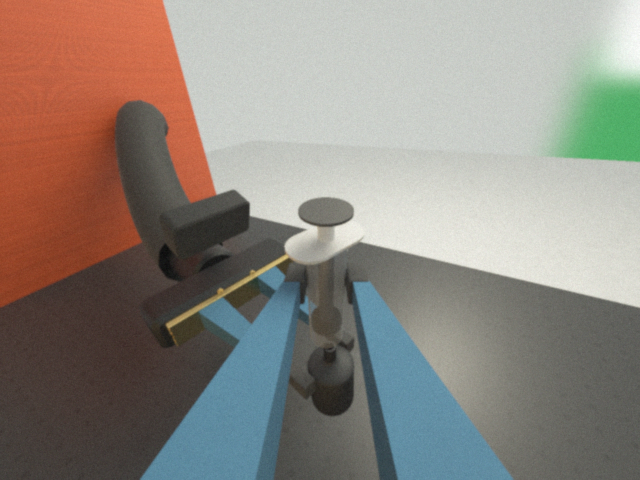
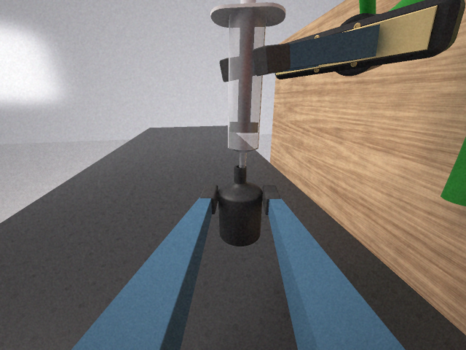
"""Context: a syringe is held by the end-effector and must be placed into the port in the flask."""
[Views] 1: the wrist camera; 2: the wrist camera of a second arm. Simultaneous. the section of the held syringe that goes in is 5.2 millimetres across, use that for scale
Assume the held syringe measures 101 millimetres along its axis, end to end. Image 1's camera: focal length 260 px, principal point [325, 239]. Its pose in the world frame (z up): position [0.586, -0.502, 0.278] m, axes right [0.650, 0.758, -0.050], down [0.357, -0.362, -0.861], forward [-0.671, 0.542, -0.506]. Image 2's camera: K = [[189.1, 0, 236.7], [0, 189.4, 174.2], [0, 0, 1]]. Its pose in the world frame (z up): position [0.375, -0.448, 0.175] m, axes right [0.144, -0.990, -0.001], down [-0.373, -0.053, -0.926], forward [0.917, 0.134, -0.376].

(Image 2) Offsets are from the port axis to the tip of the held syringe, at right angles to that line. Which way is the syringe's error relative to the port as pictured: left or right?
Right

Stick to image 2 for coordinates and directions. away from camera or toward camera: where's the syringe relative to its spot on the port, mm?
toward camera, 1.6 mm

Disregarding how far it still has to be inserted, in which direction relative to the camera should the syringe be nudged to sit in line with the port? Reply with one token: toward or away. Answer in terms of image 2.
away

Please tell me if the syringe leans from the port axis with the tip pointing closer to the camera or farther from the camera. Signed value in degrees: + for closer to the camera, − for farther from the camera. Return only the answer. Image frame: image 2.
5
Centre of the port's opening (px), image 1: [329, 346]
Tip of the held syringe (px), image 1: [326, 345]
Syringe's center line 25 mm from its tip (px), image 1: [326, 321]
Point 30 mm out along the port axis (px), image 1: [327, 313]
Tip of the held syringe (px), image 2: [242, 167]
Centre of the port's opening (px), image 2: [240, 166]
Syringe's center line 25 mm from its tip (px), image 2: [243, 129]
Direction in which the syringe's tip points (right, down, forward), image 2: [-0.03, 0.96, 0.29]
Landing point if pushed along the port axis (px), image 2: [242, 167]
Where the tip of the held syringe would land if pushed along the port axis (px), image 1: [326, 346]
